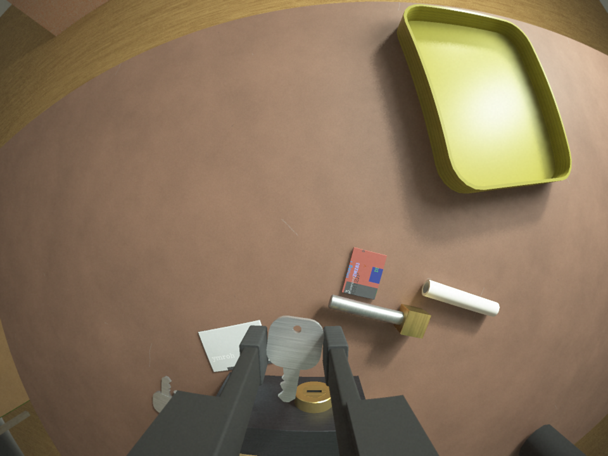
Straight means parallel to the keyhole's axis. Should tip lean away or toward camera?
away
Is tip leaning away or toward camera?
toward
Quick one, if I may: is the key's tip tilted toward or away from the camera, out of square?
Toward
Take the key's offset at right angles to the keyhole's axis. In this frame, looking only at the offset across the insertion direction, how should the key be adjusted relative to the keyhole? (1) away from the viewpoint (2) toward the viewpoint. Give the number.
1
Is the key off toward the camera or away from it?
toward
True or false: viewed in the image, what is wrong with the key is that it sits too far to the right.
False
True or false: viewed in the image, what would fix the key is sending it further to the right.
True
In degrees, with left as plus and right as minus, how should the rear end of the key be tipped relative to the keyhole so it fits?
+8.4°
